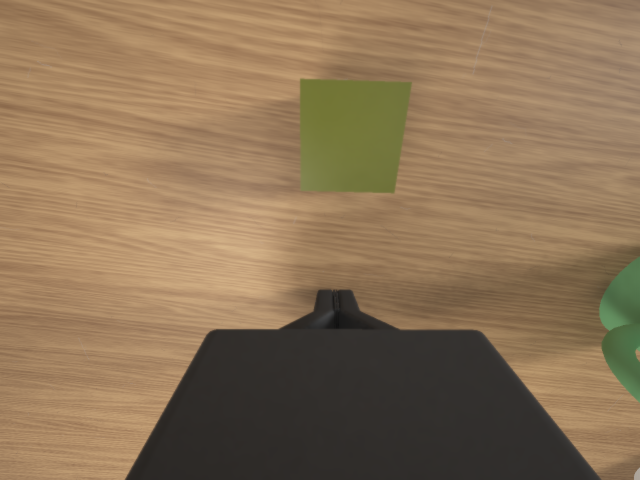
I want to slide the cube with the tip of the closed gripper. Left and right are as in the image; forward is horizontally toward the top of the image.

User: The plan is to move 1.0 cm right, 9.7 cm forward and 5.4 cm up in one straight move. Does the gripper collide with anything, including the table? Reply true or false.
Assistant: false

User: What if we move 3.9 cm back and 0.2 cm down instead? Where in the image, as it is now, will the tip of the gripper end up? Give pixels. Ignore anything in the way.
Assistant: [333, 349]

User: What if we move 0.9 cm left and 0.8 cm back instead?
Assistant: [318, 314]
